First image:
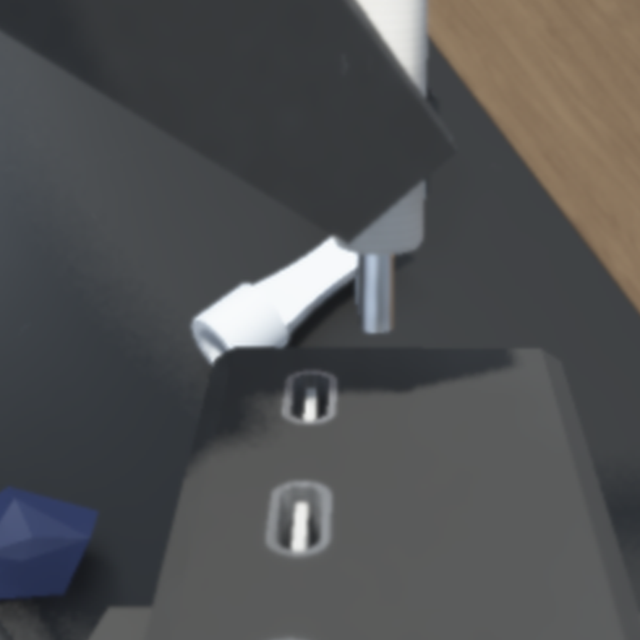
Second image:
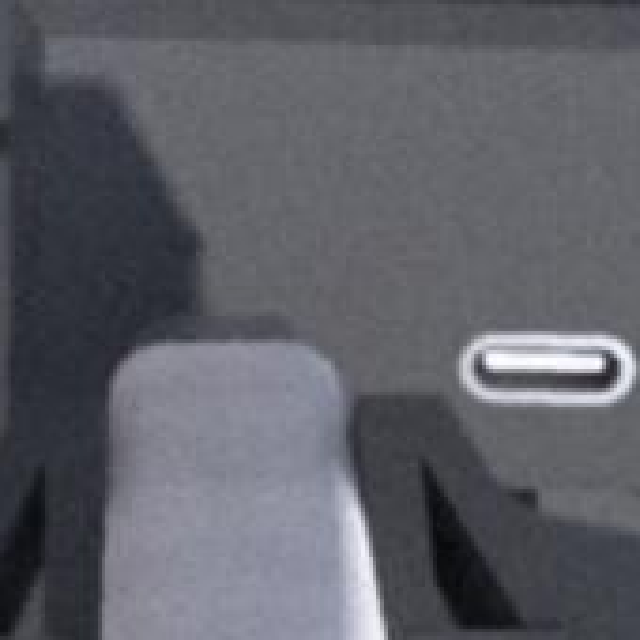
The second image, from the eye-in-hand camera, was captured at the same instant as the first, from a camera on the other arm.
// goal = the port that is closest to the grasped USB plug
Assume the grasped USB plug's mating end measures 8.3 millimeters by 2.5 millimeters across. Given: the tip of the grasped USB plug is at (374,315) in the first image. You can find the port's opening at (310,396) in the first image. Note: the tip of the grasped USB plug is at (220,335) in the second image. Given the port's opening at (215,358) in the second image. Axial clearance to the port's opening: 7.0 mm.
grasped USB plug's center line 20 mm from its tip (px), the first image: (376,66)
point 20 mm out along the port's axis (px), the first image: (309,155)
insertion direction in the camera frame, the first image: [0.00, 0.96, 0.28]
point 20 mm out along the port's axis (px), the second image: (227,553)
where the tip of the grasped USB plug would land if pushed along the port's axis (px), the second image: (216,278)
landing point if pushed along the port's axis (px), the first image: (373,397)
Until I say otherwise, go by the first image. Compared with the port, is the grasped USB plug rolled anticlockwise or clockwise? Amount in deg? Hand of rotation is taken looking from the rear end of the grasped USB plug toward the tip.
anticlockwise, 3°
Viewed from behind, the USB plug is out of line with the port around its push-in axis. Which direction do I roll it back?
Clockwise
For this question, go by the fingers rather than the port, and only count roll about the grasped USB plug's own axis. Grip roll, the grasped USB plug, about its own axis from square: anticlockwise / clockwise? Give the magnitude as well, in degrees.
0°
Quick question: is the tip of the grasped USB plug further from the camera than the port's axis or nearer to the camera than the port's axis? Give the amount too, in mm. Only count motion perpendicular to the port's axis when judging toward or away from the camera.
0.0 mm
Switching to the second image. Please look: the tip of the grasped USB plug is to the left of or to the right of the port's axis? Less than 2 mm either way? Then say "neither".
neither
